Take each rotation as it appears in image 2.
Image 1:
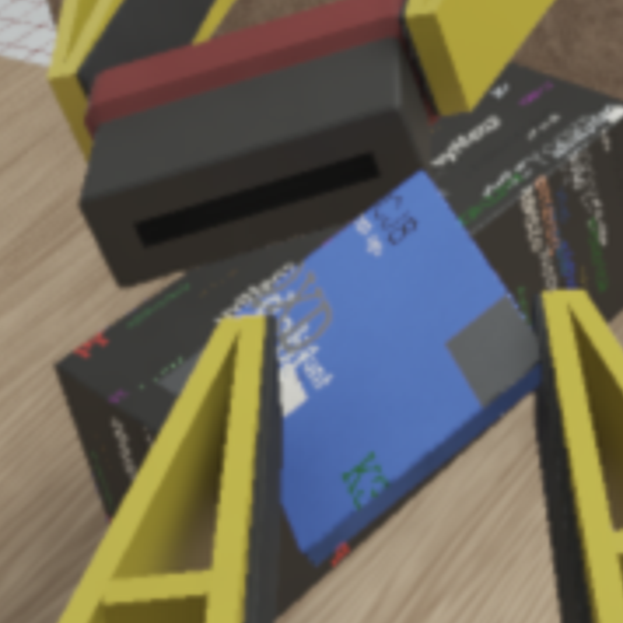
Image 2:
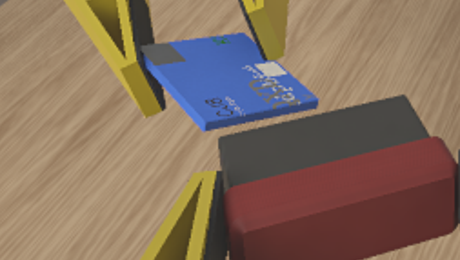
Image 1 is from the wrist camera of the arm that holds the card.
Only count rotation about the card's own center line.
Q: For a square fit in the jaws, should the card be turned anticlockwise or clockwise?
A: Anticlockwise
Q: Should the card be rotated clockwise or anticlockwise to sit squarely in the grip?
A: Anticlockwise
